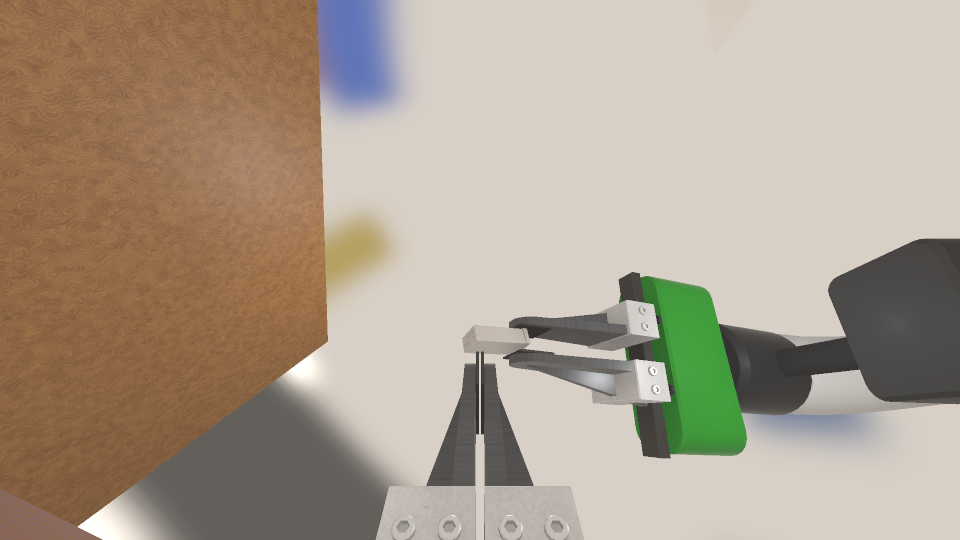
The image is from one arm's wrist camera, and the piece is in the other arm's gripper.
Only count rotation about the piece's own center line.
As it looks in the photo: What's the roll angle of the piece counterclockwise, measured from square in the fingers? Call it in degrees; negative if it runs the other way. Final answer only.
16
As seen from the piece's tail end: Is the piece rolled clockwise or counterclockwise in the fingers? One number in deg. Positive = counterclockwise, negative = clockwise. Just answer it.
-16
